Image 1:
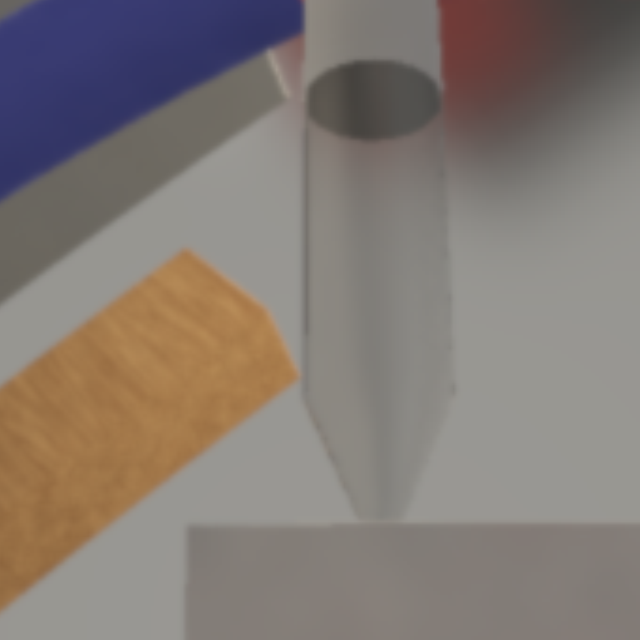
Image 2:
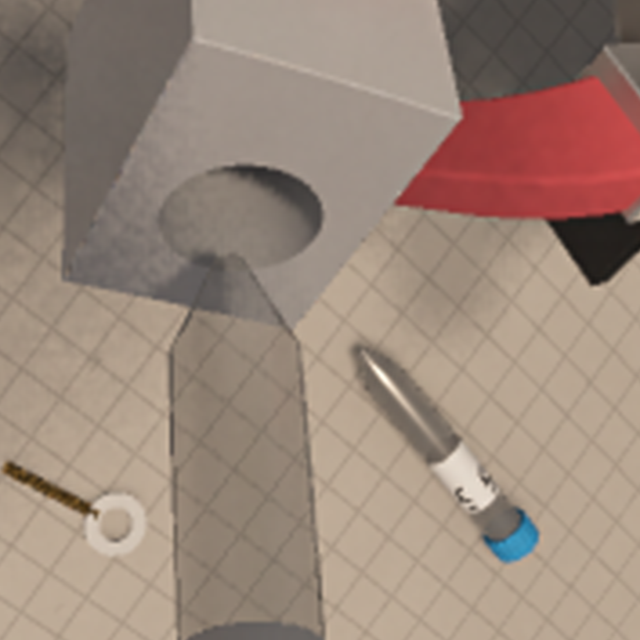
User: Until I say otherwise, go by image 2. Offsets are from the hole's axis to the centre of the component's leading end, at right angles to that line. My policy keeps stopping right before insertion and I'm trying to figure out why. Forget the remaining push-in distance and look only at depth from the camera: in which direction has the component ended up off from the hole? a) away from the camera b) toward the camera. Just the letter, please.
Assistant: a
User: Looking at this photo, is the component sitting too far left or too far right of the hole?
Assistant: It's sitting too far left.
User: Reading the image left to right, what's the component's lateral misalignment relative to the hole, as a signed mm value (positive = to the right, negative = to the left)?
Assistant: -1.4 mm
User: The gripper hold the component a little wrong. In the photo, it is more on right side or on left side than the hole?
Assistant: Left side
